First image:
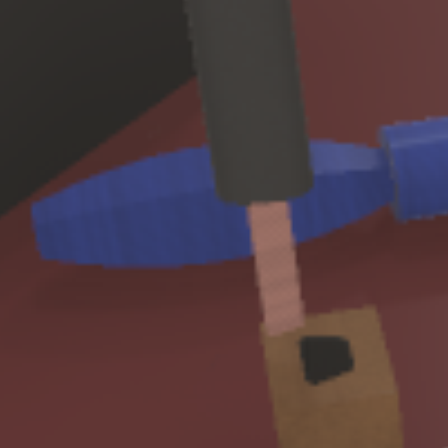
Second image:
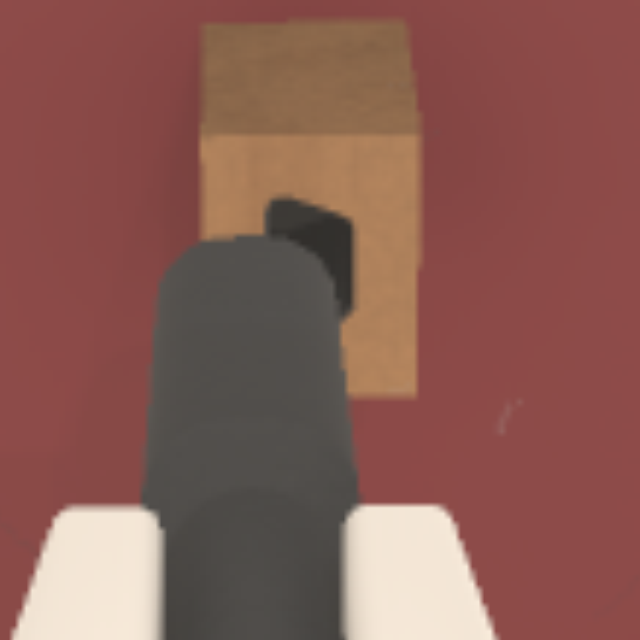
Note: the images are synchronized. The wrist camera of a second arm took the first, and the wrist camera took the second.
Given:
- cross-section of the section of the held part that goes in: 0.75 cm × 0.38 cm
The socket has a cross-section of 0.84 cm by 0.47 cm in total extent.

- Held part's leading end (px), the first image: [283, 318]
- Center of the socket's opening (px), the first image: [326, 356]
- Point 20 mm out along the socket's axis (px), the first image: [304, 188]
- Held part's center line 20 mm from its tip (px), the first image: [256, 130]
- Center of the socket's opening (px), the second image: [310, 269]
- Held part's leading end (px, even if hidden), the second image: [245, 310]
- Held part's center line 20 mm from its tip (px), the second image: [247, 418]
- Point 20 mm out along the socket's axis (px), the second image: [317, 420]
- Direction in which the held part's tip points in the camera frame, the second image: [0.02, -0.39, 0.92]
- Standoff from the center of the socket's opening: 5.6 mm
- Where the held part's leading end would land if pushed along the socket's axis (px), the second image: [244, 270]
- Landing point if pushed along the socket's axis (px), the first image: [290, 362]
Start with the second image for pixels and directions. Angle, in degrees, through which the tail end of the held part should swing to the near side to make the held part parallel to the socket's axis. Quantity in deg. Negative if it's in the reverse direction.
-8
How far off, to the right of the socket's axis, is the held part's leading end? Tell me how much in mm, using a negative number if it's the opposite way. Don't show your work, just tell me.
-3.7
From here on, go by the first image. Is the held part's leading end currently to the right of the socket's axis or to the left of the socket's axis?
Left
